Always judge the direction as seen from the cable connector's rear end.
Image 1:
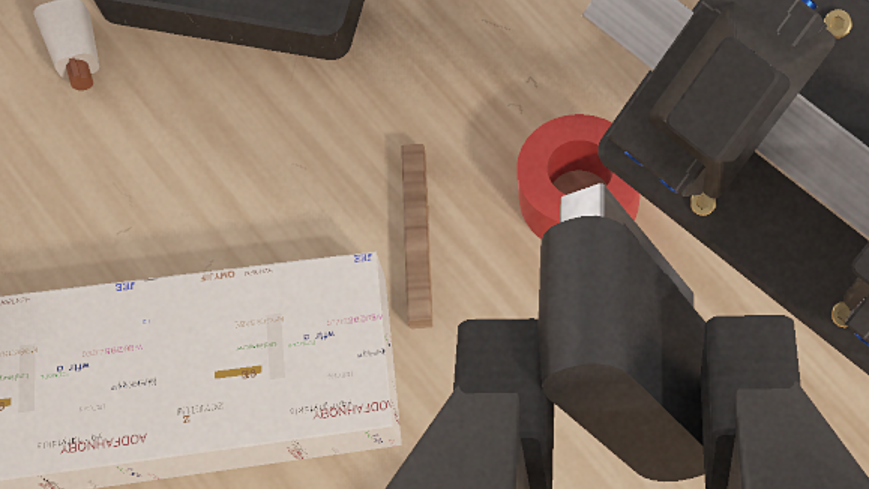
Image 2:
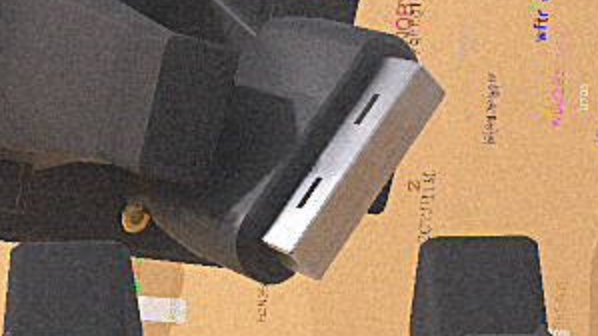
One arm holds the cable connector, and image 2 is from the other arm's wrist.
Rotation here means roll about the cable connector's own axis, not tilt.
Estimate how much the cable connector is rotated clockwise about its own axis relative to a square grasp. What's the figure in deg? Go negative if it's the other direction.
-27
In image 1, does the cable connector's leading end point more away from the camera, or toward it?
away
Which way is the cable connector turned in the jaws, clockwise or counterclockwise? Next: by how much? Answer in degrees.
27 degrees counterclockwise
